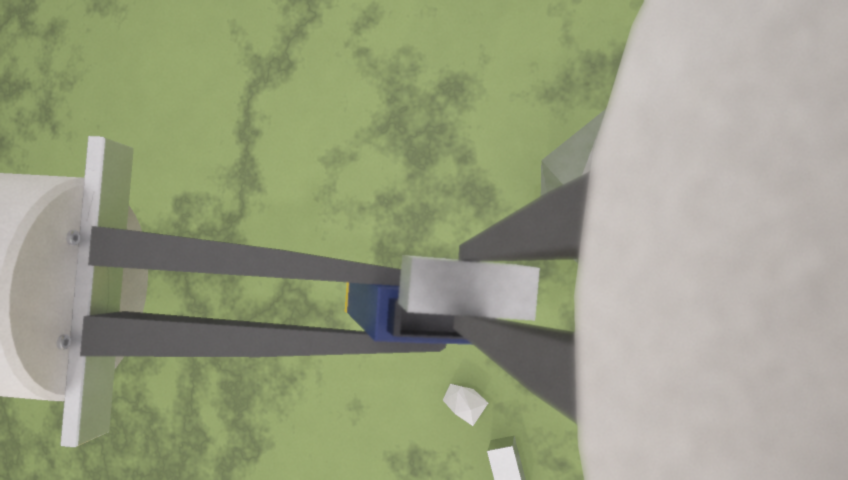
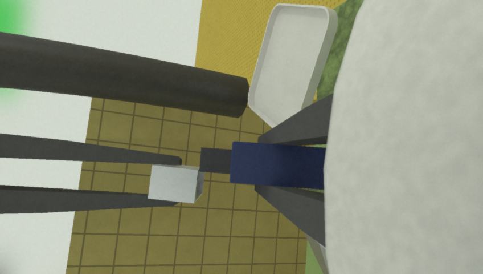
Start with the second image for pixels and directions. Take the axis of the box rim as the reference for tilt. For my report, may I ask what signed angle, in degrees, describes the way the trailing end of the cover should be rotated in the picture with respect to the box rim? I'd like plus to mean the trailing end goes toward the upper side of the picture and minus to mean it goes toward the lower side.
-2.0°
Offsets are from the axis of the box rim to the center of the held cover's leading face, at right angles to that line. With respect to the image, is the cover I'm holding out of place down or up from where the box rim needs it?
down
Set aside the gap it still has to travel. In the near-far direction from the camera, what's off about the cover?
It's too far from the camera.
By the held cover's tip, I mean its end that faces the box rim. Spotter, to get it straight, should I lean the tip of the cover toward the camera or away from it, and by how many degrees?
Toward the camera, 3.0°
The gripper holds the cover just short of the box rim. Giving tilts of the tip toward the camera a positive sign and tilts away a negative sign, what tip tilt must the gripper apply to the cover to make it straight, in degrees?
+3.0°
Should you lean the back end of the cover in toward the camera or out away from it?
away
